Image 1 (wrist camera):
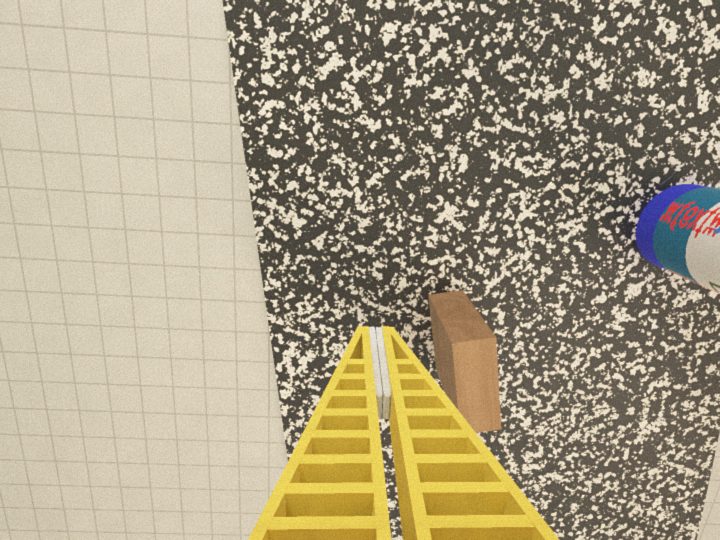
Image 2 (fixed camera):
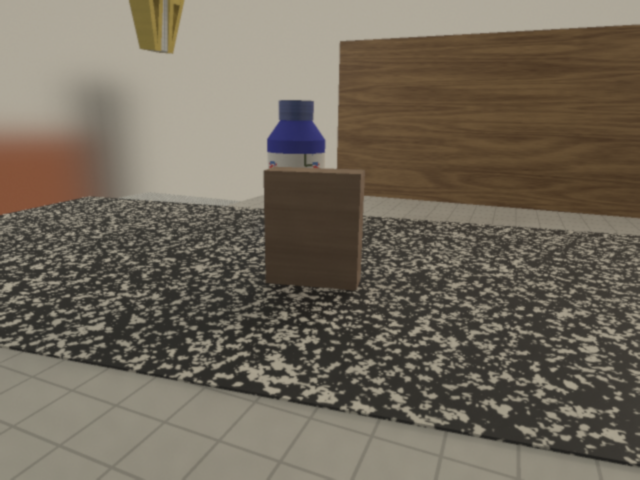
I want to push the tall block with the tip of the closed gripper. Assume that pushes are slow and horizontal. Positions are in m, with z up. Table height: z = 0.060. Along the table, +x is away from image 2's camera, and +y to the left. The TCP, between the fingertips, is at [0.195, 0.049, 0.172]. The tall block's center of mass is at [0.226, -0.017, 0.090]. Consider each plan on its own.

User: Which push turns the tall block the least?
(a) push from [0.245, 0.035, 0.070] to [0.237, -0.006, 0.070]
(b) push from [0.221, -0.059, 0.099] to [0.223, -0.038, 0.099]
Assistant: (b)
